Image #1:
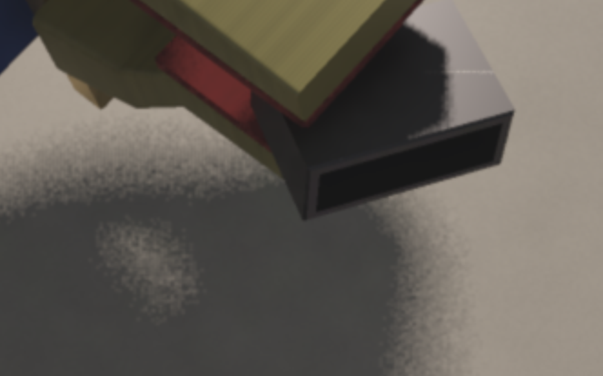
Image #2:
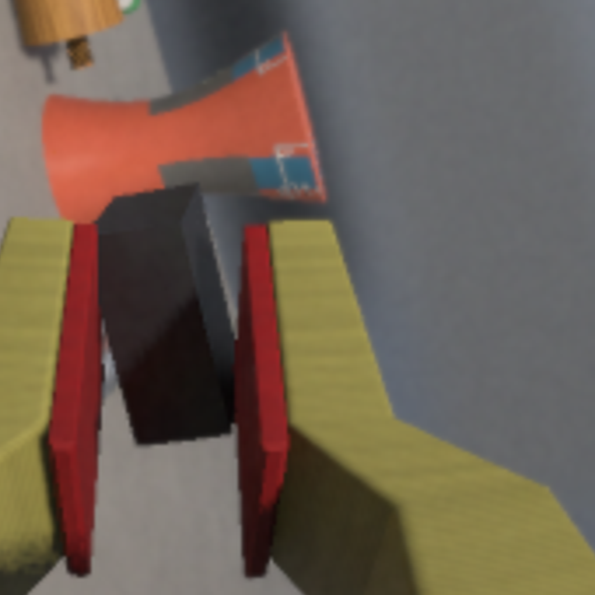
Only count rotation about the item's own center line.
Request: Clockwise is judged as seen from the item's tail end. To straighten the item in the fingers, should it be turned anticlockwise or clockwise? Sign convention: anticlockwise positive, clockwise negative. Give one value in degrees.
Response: -13

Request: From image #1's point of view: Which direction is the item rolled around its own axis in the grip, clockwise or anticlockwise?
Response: Clockwise

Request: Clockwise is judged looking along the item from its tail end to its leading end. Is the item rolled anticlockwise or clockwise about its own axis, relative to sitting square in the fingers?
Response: Anticlockwise

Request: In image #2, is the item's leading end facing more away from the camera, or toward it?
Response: Away
